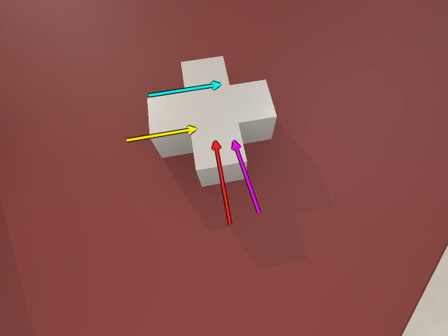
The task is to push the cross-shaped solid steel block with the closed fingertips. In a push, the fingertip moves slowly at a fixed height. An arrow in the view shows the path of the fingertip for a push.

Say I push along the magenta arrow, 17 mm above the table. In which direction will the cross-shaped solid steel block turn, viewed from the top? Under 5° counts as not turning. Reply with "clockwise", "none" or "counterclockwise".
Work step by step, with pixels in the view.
The push goes from (258, 212) to (234, 142).
In the view, it goes mostly up.
The center of mass is at (212, 119).
The push's line passes right of the center of mass.
Pushing up, right of the center of mass, turns it counterclockwise.
Answer: counterclockwise
